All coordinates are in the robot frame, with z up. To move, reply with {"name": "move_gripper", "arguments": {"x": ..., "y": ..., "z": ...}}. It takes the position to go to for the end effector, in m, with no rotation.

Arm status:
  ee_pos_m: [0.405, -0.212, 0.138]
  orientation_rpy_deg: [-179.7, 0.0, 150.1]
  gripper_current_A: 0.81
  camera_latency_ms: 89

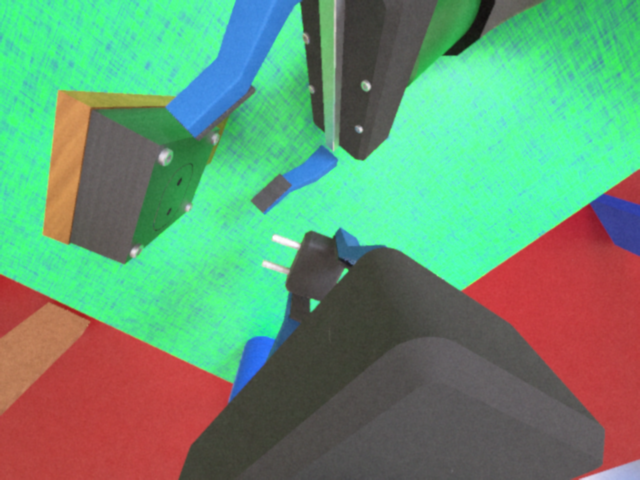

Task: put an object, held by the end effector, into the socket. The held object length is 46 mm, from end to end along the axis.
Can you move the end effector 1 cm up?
{"name": "move_gripper", "arguments": {"x": 0.405, "y": -0.212, "z": 0.148}}
